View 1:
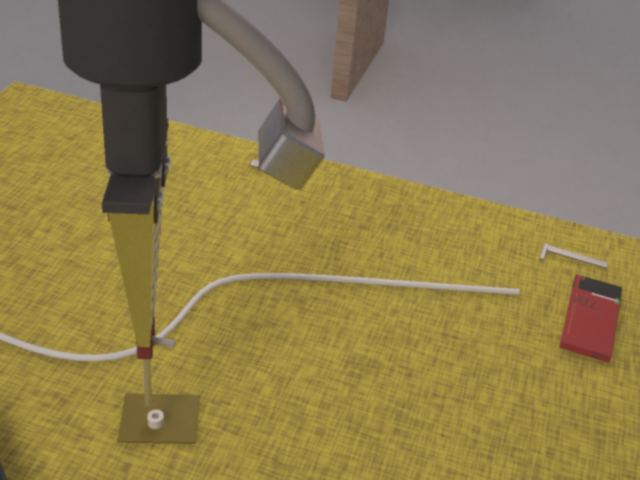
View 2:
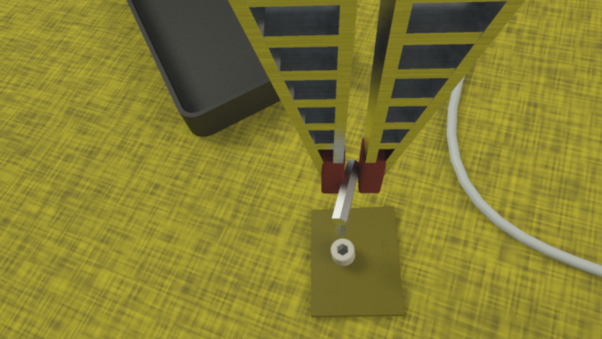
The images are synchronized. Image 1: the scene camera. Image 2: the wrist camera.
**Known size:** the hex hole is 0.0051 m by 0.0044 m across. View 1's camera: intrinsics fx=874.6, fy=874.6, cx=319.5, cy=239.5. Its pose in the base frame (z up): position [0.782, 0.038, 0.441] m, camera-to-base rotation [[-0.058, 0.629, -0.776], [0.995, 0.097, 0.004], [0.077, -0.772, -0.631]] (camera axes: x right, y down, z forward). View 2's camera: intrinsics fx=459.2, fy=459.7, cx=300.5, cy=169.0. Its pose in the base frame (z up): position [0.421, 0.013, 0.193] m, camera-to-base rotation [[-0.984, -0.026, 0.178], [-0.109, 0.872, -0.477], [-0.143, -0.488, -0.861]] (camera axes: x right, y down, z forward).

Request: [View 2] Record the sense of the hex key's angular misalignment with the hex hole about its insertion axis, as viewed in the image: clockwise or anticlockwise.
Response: clockwise
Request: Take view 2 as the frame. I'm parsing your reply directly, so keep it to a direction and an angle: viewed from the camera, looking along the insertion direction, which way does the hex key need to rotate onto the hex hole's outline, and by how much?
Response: counterclockwise 15°
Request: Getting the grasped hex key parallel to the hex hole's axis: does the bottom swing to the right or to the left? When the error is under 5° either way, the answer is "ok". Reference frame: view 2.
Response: right
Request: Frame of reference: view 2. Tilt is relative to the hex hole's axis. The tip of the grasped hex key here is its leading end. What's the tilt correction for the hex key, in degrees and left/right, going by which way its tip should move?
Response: 8° right
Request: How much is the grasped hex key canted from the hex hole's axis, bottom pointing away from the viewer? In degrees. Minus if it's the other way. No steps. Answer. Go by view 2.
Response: 1
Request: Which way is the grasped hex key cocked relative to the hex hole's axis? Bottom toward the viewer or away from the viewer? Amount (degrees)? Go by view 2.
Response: away, 1°
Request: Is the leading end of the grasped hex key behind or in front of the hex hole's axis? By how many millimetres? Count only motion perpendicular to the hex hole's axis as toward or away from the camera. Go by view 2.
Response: behind, 3.8 mm
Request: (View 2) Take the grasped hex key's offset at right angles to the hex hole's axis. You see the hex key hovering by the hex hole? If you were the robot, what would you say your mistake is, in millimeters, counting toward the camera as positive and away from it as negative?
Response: -3.8 mm
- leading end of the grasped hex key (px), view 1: (148, 404)
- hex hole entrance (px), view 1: (155, 415)
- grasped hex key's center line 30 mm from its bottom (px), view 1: (147, 365)
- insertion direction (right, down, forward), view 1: [-0.08, 0.77, 0.63]
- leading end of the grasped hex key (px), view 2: (340, 231)
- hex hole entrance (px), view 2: (342, 249)
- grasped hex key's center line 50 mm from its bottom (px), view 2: (352, 170)
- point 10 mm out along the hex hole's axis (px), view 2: (340, 240)
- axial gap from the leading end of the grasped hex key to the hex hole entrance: 10.7 mm
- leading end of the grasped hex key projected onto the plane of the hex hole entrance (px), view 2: (342, 240)
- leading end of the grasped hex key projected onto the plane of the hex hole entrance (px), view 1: (149, 415)
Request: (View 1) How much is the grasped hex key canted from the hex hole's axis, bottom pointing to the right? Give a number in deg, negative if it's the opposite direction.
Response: -1
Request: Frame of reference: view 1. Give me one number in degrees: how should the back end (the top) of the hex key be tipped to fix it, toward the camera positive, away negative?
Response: +8°
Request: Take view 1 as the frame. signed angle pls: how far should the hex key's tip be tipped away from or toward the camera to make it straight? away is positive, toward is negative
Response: +8°
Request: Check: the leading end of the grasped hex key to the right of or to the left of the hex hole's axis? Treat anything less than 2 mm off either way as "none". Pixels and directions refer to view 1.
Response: left
